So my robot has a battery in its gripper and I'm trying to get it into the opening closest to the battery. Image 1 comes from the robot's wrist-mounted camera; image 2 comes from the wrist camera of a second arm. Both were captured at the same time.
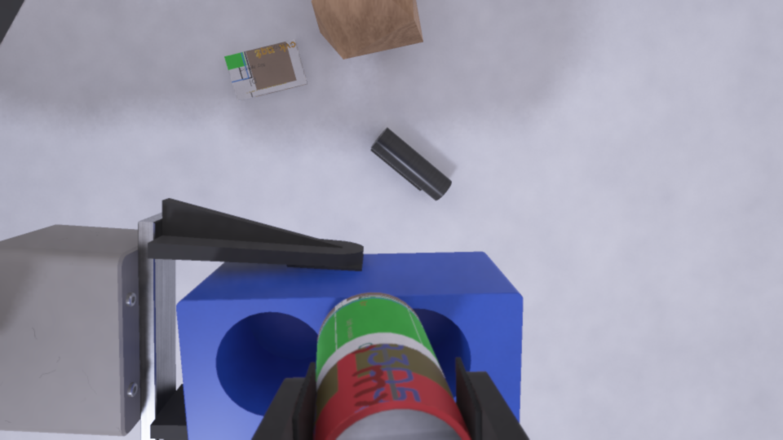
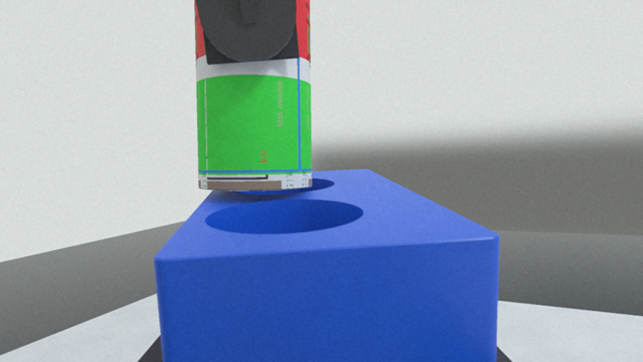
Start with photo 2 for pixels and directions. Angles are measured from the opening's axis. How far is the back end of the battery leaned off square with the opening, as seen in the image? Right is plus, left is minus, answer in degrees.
2.0°
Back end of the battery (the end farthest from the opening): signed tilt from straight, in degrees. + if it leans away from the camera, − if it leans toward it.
5.4°
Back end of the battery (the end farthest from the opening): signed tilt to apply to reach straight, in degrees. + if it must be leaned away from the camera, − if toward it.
-5.4°
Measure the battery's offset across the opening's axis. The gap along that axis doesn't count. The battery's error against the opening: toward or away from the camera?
Toward
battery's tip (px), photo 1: x=371, y=342
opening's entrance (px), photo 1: x=415, y=361
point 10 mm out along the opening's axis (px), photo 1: x=417, y=376
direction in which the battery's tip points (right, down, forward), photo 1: [-0.12, -0.20, 0.97]
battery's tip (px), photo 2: x=256, y=187
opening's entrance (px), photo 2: x=281, y=185
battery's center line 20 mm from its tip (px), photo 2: x=255, y=119
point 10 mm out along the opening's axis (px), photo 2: x=279, y=154
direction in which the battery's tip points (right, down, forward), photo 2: [0.01, 1.00, 0.04]
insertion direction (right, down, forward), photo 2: [0.03, 0.99, 0.14]
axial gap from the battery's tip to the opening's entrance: 1.6 mm
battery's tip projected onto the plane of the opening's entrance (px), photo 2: x=256, y=193
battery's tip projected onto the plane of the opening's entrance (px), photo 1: x=371, y=340
